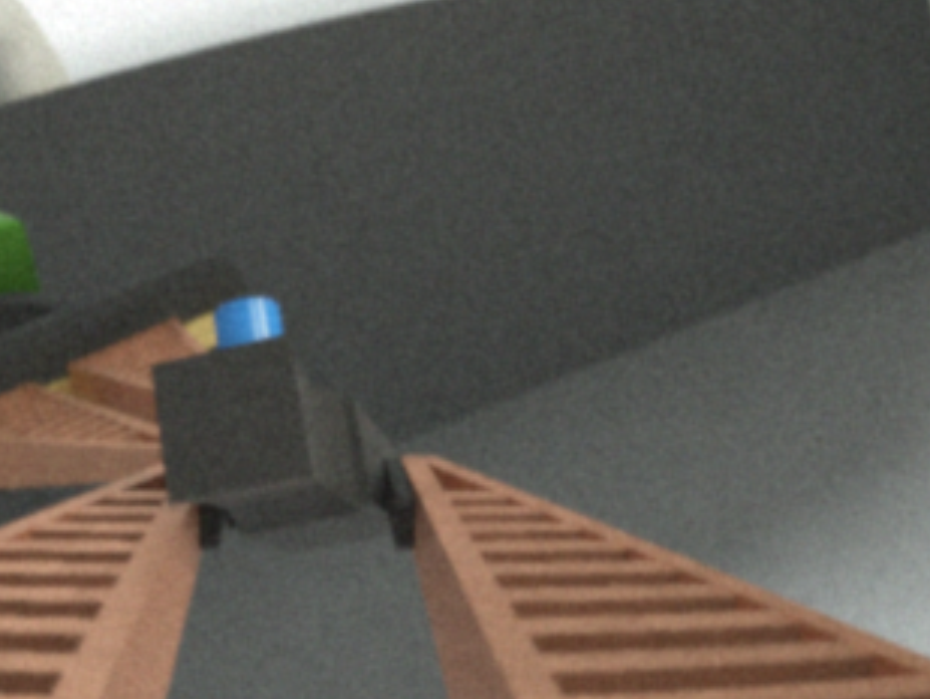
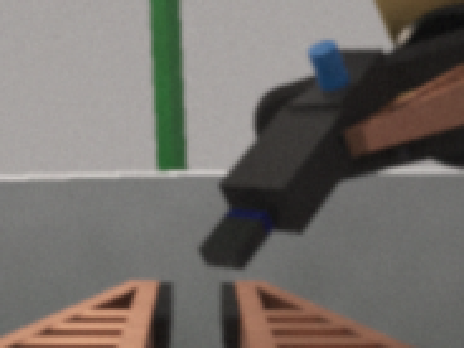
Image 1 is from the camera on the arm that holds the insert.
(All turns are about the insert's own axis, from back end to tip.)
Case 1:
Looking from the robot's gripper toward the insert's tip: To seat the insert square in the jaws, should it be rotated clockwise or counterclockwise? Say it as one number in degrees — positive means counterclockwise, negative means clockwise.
-9

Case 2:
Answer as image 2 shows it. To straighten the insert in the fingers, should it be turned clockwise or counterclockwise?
counterclockwise

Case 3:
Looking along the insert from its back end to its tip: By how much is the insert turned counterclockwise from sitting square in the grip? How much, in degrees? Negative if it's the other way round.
9

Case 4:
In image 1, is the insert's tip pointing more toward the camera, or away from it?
away
